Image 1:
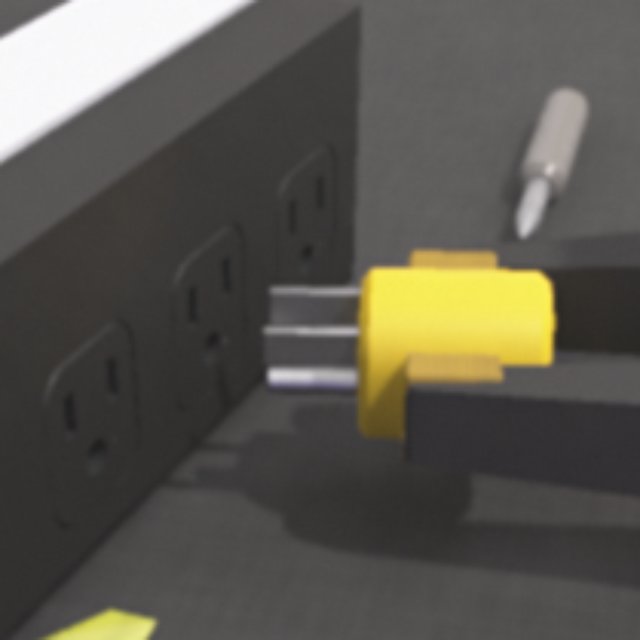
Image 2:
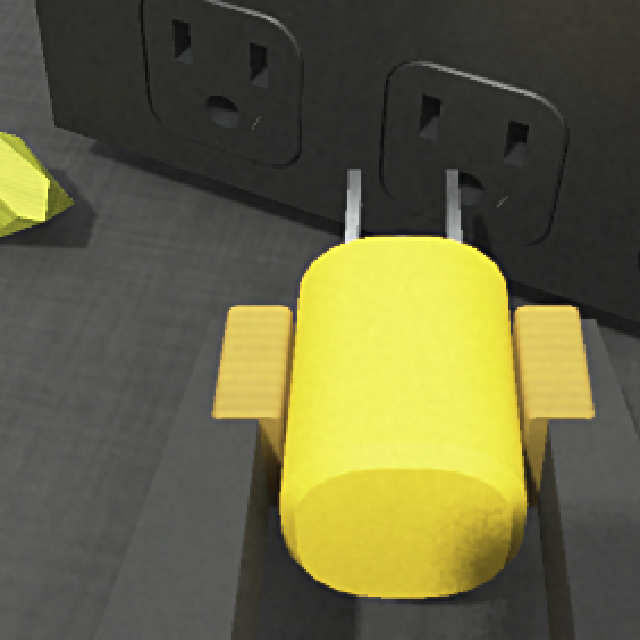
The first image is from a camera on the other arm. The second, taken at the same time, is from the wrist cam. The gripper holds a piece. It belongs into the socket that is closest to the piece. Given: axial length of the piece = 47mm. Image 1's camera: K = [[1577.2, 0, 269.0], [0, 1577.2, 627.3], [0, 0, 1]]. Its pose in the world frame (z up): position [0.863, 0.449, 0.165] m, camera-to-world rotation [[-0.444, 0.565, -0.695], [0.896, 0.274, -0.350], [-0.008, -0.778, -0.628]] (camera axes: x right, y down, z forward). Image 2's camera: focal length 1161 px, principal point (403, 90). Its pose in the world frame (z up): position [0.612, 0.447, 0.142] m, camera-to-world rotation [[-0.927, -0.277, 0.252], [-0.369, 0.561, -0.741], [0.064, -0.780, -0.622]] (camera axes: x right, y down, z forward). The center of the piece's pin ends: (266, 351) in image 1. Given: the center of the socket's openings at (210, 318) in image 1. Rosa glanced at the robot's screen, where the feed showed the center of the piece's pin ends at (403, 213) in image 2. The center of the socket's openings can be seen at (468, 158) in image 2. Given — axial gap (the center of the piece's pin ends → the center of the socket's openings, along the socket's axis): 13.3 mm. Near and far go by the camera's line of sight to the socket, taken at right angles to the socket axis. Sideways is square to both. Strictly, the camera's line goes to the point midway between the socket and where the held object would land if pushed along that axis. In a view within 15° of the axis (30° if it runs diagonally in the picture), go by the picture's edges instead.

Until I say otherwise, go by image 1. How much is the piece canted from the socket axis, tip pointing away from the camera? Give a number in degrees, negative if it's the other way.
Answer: -18.5
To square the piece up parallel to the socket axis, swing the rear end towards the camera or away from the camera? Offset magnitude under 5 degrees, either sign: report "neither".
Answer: Towards
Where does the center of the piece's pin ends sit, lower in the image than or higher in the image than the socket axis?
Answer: Lower
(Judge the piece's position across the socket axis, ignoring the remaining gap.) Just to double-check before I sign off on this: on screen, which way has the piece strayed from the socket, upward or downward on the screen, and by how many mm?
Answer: Downward, 3.3 mm
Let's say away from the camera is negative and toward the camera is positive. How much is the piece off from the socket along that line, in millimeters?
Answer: +3.4 mm
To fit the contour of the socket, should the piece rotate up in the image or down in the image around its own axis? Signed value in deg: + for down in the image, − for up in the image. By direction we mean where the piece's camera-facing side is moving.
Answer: -3.8
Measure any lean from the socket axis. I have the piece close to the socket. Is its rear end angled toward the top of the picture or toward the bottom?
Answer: Top
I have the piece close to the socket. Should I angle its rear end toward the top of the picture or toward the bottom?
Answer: Bottom
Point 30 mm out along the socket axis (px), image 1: (366, 354)
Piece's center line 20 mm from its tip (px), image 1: (383, 354)
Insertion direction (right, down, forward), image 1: [-0.90, -0.27, 0.35]
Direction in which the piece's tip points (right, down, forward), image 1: [-1.00, -0.04, 0.07]
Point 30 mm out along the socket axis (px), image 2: (388, 306)
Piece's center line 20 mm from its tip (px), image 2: (403, 329)
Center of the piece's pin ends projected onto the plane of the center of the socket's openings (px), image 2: (437, 154)
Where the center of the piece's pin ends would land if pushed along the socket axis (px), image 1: (198, 335)
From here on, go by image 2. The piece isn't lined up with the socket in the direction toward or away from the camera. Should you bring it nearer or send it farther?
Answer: Nearer
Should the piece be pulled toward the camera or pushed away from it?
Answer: pulled
